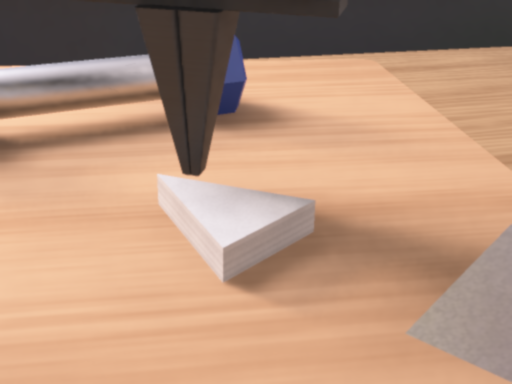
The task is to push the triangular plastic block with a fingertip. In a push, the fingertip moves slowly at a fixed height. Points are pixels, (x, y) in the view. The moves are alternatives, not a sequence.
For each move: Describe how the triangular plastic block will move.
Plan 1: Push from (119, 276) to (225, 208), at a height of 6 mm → It slides, and turns clockwise by about 35° (seen from above).
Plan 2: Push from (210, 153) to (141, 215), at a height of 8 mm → It slides, and turns counterclockwise by about 40° (seen from above).
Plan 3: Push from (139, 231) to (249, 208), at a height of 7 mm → It slides, and turns clockwise by about 40° (seen from above).
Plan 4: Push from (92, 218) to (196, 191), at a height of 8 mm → It slides, and turns clockwise by about 30° (seen from above).
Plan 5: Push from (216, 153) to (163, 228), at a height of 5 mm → It slides, and turns counterclockwise by about 50° (seen from above).
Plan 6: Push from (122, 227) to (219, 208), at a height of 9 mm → It slides, and turns clockwise by about 30° (seen from above).
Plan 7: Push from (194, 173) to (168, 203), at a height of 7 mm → It slides, and turns counterclockwise by about 25° (seen from above).
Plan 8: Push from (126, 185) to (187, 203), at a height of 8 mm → It slides, and turns clockwise by about 20° (seen from above).
